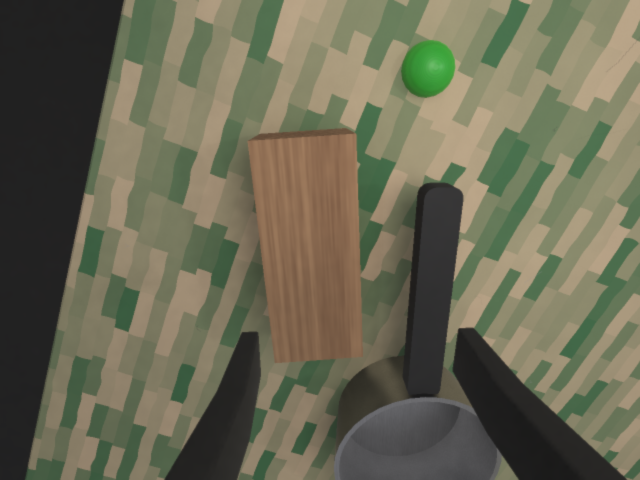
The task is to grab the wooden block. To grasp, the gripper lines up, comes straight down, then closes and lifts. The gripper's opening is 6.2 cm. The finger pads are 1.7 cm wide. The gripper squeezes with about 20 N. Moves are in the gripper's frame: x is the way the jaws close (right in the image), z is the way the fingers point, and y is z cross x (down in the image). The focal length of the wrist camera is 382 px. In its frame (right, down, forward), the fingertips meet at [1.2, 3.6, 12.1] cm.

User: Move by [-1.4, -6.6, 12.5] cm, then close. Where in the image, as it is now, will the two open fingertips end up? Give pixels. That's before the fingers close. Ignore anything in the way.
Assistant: [254, 120] and [363, 120]

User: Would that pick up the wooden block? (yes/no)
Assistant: no
